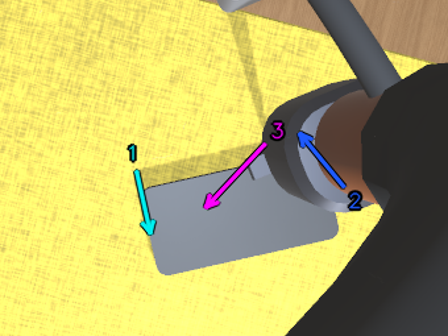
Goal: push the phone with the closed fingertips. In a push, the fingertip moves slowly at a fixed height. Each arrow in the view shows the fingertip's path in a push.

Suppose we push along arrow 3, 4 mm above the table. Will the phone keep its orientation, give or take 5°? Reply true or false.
false
